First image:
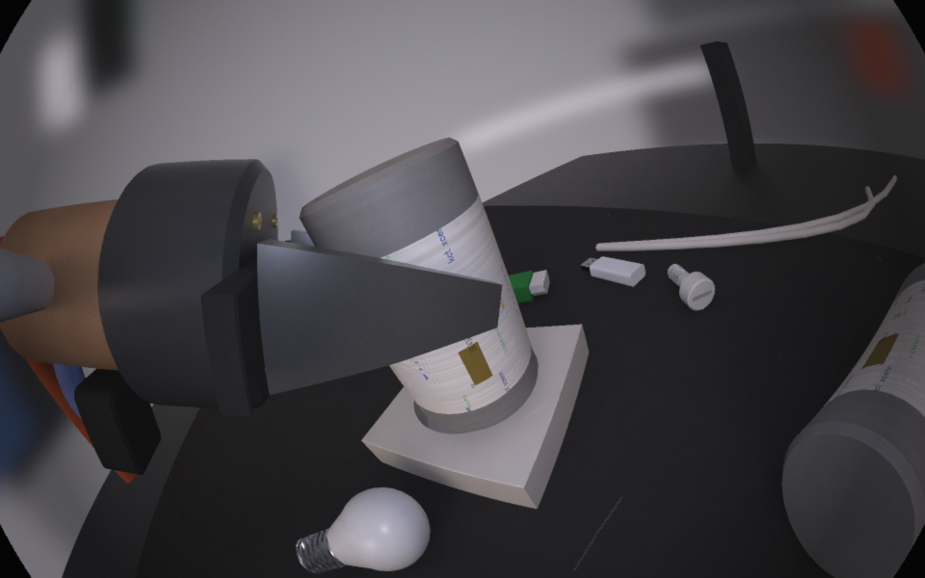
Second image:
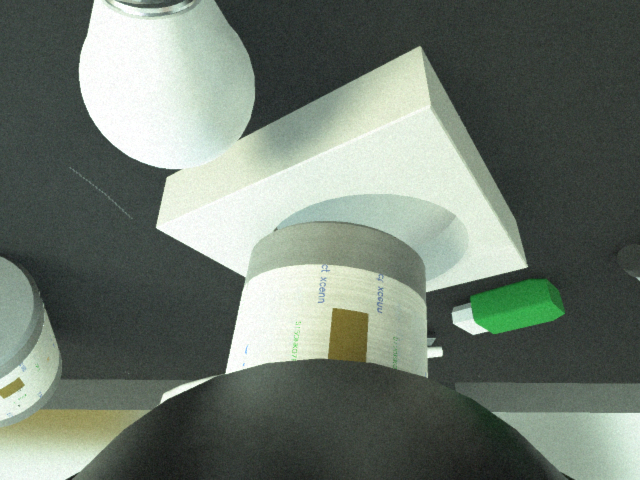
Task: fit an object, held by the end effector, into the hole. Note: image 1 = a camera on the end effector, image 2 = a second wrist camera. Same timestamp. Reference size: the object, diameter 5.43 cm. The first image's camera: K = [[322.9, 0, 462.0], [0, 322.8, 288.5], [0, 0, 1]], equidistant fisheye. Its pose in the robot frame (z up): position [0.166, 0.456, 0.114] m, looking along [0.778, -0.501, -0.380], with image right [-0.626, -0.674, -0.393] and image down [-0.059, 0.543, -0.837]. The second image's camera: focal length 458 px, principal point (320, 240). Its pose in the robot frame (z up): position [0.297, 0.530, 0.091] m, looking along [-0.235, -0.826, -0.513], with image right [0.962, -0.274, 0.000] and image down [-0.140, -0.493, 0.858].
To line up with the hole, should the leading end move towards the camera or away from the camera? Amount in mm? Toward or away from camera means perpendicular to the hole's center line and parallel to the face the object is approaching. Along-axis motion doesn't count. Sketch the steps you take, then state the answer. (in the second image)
The second image: leading end at (337, 265), hole at (366, 252)
The first image: leading end at (478, 382), hole at (473, 380)
Let g be the gap along the axis, d the offset away from the second image's camera, and s the offset to the right in the second image
s ≈ -9.4 mm
In the second image it looks 3.5 mm out along the axis: 0.87 g + 0.49 d + 0.02 s = 3.5
In the first image it looks 1.4 mm across the axis (right is positive): 0.97 d - 0.26 s = 1.4
Solving: g = 4.8 mm, d = -1.1 mm
Final answer: Away, 1.1 mm

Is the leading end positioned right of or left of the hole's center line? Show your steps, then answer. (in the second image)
Leading end at (337, 265), hole at (366, 252)
Gap along the axis ≈ 4.7 mm
Pushed straight in, it lands at (336, 252)
Its miss has a component of 29.4 px left
Scale that way ≈ 3.13 px/mm
Offset = 29.4 / 3.13 = 9.4 mm
Final answer: Left

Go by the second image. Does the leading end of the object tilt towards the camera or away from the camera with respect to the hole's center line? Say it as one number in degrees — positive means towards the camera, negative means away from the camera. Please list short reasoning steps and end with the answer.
If it were straight, the object would be seen about 62° from end-on
It's seen about 62° from end-on
Its rear end leans 62 - 62 = 0°
Final answer: 0
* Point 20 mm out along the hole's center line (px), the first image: (456, 348)
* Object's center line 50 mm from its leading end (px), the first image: (432, 291)
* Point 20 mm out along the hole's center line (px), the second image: (369, 311)
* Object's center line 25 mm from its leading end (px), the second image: (330, 342)
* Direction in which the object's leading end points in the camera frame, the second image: [0.10, -0.85, 0.52]
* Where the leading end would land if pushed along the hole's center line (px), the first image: (482, 389)
